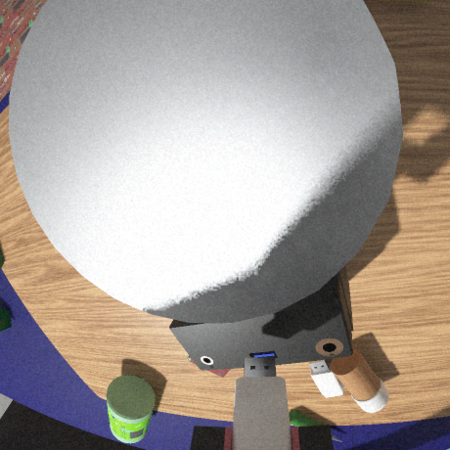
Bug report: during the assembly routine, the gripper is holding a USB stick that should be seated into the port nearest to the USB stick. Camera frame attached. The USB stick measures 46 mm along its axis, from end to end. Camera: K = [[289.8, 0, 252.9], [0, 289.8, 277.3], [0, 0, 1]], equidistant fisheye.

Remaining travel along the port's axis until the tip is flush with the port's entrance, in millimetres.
10.2 mm
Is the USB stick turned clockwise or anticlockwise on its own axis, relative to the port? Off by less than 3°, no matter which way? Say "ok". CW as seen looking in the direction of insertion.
Clockwise
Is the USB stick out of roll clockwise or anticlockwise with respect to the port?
Clockwise
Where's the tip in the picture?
(259, 360)
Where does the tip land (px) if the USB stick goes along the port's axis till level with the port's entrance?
(264, 342)
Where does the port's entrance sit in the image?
(263, 355)
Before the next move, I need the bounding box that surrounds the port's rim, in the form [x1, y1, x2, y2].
[248, 350, 277, 360]
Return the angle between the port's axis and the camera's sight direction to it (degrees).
52°
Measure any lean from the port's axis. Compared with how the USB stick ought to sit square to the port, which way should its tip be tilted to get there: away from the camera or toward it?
Toward it
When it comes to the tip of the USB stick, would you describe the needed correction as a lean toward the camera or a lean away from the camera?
Toward
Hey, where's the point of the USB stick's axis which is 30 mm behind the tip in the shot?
(261, 425)
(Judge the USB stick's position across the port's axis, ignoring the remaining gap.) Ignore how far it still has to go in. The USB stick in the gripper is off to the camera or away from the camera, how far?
To the camera, 9.2 mm.
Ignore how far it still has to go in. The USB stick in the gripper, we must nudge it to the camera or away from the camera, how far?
Away from the camera, 9.2 mm.
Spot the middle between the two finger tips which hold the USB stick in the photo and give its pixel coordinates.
(261, 434)
